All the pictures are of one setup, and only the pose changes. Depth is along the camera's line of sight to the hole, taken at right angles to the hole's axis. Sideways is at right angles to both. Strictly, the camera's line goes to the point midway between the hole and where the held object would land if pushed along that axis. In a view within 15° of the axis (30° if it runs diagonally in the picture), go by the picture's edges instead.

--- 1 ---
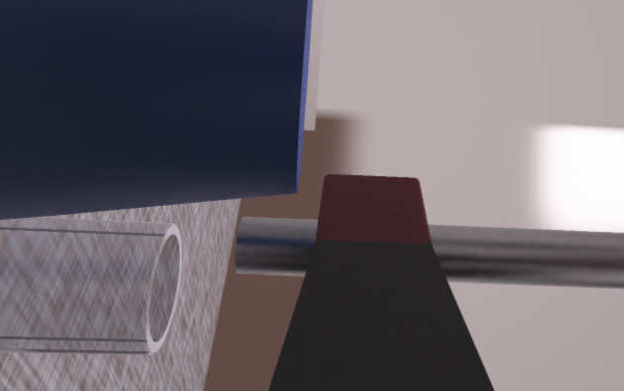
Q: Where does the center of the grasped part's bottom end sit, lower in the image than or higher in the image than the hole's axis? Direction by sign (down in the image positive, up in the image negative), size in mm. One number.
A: -7.4
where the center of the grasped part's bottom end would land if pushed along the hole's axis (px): (164, 241)

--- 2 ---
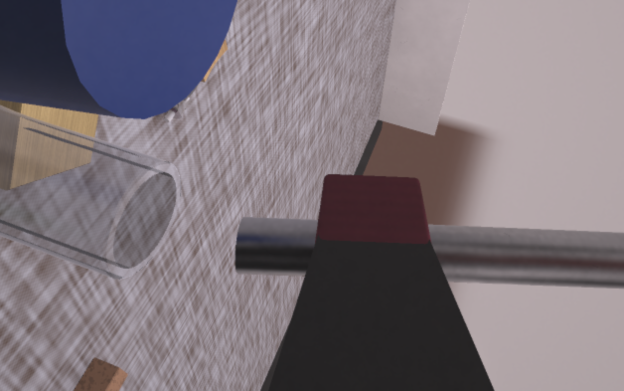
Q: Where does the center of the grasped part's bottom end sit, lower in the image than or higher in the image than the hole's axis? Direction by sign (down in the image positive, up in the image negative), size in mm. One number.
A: -1.2
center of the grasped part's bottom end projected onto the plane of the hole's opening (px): (146, 211)

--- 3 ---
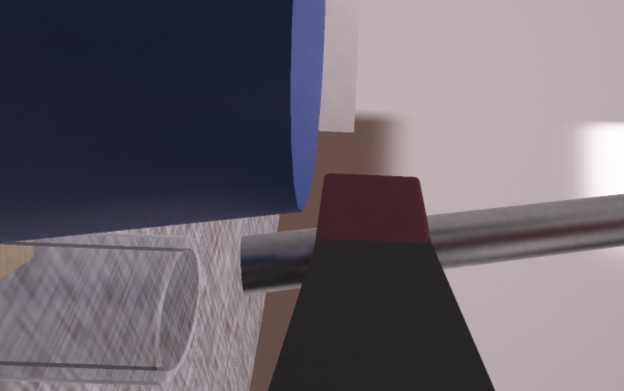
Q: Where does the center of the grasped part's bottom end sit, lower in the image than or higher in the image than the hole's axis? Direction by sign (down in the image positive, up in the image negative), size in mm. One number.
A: -6.8
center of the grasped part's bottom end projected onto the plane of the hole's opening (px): (191, 263)

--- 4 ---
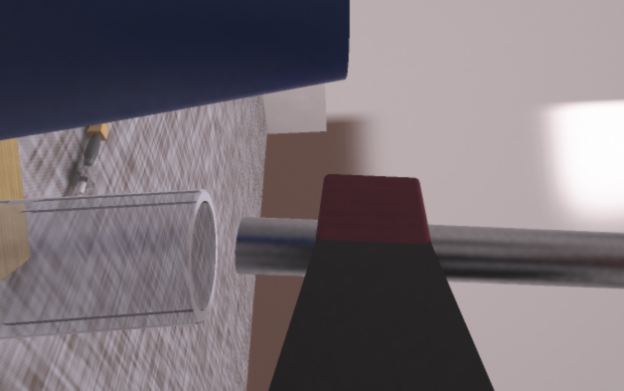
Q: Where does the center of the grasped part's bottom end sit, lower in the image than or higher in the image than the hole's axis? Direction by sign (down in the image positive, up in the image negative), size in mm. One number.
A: -1.1
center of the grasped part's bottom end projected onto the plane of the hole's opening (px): (206, 247)

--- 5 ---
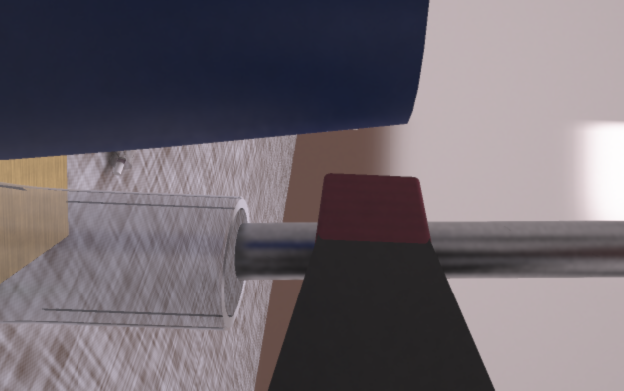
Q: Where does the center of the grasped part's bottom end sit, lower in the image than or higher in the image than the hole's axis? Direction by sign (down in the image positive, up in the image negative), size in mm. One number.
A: -1.7
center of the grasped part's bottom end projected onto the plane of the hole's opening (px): (239, 250)

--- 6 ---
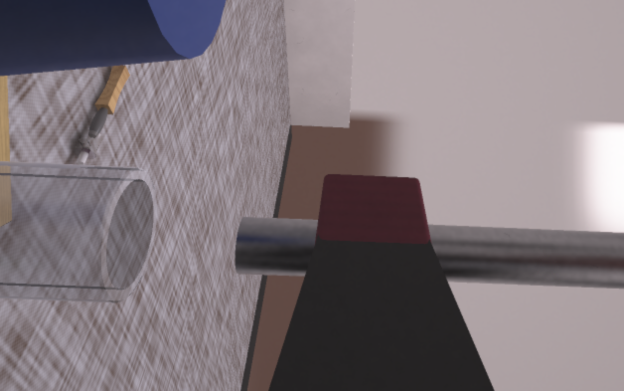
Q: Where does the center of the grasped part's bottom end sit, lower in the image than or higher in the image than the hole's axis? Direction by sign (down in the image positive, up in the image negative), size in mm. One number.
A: 1.2
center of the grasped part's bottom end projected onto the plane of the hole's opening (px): (138, 240)

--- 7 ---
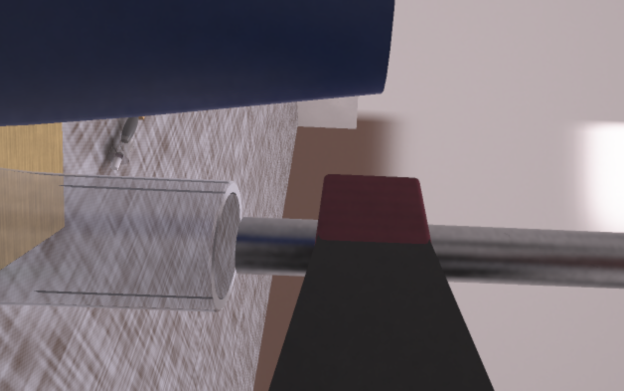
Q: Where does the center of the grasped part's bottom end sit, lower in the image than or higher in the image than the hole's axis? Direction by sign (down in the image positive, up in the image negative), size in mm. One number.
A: 0.0
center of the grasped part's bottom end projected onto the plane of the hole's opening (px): (228, 244)

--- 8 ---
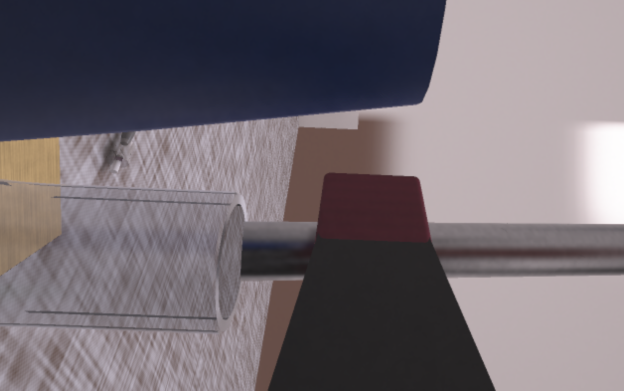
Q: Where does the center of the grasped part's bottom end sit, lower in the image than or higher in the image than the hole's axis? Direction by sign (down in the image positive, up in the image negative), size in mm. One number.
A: -1.5
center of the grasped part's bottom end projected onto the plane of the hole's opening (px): (236, 250)
